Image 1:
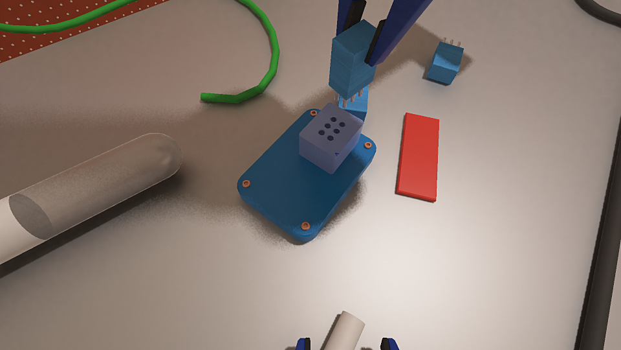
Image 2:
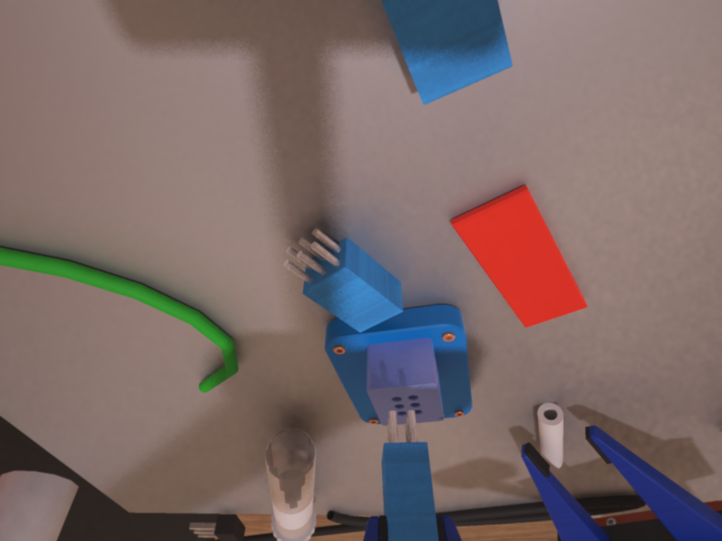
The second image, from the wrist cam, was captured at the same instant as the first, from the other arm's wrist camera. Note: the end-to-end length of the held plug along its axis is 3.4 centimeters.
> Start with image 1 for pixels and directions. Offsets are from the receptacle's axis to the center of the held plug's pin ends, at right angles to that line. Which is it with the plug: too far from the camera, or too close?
Too far from the camera, 11.9 mm.
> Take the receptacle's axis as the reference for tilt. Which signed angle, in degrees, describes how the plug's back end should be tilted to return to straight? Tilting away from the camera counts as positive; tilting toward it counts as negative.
+4°
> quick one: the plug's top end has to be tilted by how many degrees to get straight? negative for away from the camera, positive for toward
-4°
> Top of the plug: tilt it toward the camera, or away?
Away
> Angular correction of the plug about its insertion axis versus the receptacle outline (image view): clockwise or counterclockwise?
counterclockwise
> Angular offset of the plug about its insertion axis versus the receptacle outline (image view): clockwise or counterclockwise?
clockwise
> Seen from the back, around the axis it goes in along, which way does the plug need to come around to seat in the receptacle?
Counterclockwise
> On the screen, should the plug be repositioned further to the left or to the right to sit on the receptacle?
It should be repositioned further to the left.
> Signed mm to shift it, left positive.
4.7 mm
